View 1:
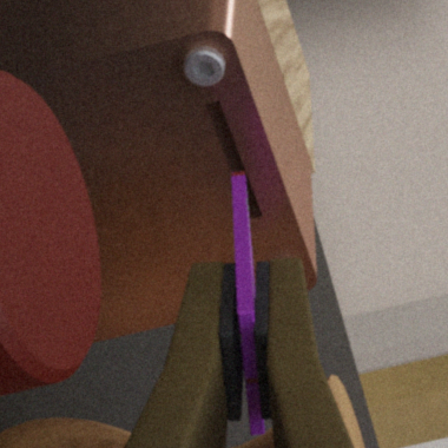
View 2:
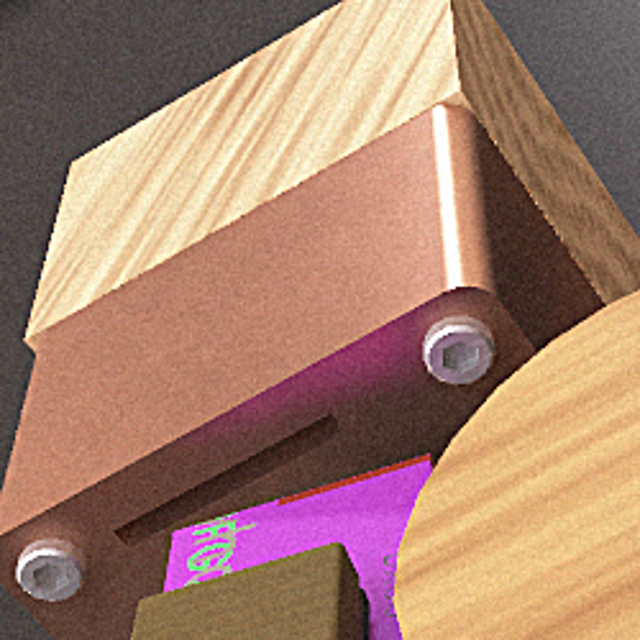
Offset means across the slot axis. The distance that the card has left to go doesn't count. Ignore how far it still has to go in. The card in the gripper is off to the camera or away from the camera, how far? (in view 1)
Away from the camera, 8.0 mm.
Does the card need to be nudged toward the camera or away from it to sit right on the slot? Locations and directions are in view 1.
Toward it
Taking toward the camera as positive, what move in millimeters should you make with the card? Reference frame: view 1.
8.0 mm
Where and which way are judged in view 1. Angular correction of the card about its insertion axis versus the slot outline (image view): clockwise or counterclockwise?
counterclockwise
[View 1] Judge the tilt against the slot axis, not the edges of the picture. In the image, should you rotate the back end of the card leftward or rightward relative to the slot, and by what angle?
Leftward, 3°
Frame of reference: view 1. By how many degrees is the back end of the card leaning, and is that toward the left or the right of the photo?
3°, toward the right.
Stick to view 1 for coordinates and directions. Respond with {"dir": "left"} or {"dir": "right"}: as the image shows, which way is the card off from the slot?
{"dir": "right"}
